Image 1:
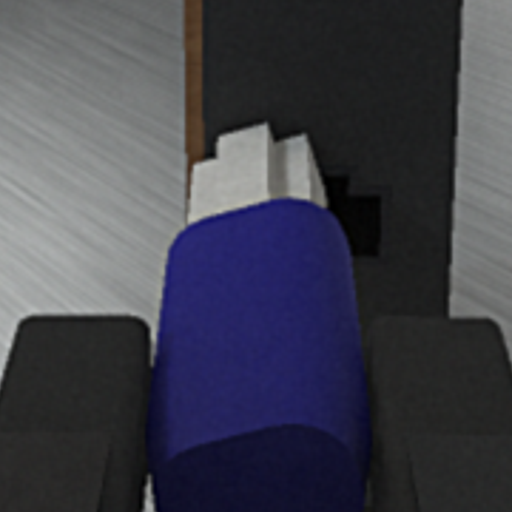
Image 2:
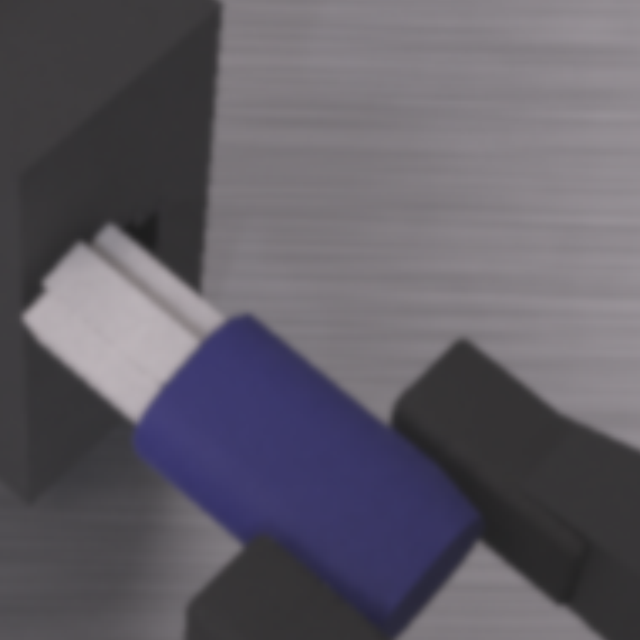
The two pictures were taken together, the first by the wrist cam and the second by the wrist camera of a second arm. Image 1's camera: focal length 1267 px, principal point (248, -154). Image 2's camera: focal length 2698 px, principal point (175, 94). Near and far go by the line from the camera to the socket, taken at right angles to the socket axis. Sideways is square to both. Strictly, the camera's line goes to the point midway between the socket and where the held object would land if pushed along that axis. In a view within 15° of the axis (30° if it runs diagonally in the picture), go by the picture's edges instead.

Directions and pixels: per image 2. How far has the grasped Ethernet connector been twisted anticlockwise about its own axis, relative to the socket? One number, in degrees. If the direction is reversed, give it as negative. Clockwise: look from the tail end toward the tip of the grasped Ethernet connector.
17

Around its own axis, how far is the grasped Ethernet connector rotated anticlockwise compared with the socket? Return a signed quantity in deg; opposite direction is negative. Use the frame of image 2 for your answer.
17

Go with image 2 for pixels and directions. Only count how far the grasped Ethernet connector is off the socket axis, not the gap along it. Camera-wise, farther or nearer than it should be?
Nearer

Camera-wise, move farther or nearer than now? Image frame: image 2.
Farther

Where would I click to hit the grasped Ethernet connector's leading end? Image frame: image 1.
(259, 177)

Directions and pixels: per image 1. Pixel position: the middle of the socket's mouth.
(321, 225)

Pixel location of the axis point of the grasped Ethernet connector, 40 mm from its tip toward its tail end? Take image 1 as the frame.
(258, 467)

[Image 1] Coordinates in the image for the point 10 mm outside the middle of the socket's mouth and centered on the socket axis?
(326, 282)

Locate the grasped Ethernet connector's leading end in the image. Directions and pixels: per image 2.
(72, 280)

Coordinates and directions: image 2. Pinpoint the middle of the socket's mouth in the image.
(113, 265)

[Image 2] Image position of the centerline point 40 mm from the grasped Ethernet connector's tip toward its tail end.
(405, 561)

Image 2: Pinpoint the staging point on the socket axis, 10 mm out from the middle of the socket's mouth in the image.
(191, 330)

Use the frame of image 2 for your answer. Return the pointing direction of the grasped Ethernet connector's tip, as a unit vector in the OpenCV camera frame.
[-0.73, -0.58, 0.37]

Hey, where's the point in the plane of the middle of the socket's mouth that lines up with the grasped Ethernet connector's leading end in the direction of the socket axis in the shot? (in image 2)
(66, 275)

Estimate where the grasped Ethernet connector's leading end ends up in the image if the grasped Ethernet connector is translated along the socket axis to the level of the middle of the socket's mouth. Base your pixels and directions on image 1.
(259, 173)
